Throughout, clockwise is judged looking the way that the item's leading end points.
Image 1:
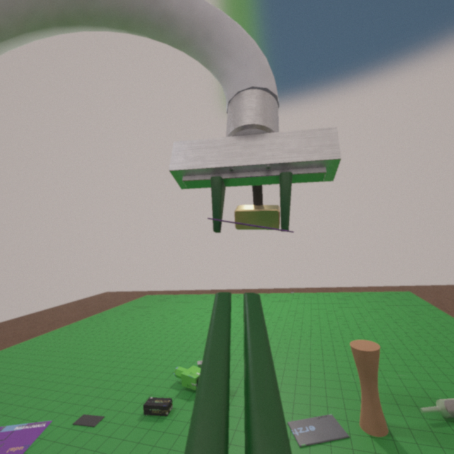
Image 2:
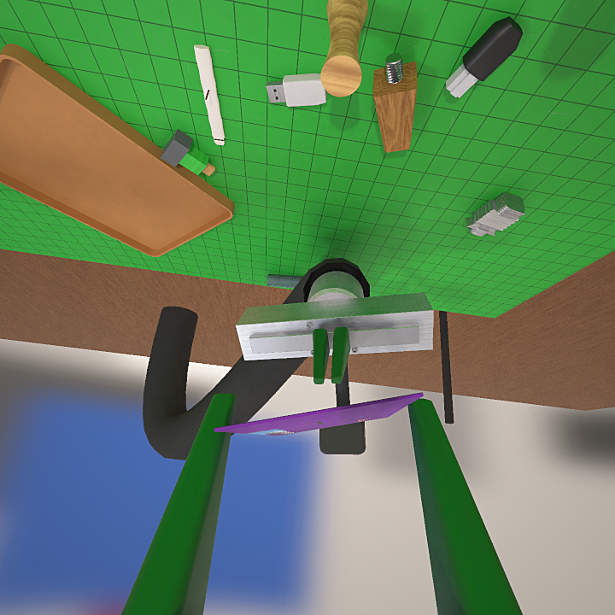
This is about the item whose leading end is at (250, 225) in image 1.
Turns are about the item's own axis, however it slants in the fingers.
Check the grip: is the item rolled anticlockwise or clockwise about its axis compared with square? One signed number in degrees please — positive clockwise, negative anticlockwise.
-10
